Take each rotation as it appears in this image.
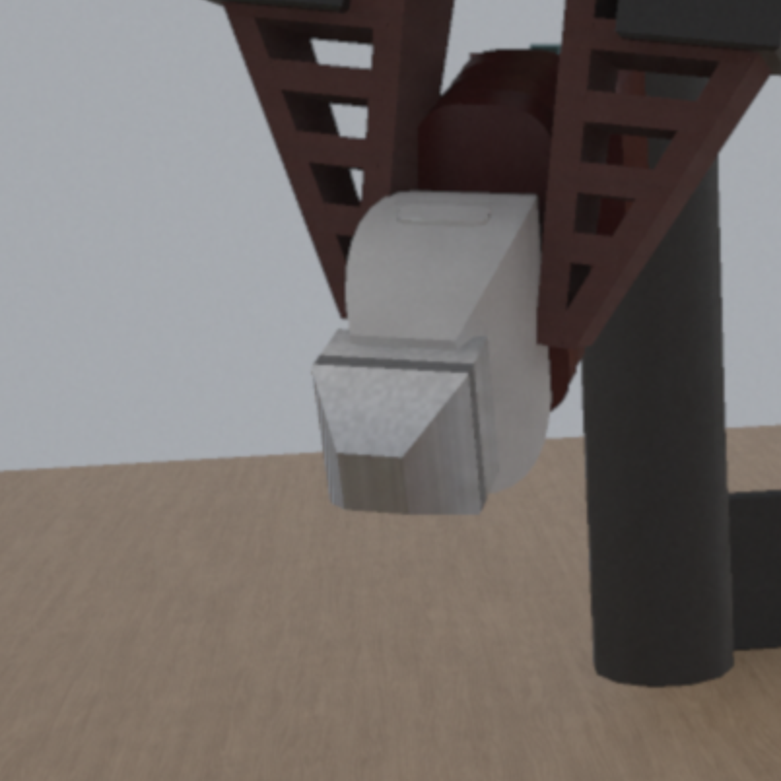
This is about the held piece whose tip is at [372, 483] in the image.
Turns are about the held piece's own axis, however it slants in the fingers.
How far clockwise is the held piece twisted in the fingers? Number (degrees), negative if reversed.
-4.8
